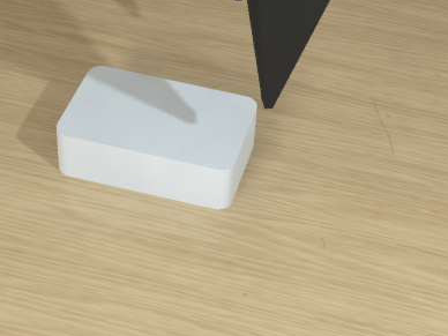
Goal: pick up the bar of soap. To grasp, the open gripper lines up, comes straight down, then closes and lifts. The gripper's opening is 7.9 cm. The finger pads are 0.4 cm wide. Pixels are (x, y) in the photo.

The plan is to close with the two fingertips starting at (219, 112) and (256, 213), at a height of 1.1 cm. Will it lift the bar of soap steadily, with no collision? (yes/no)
no
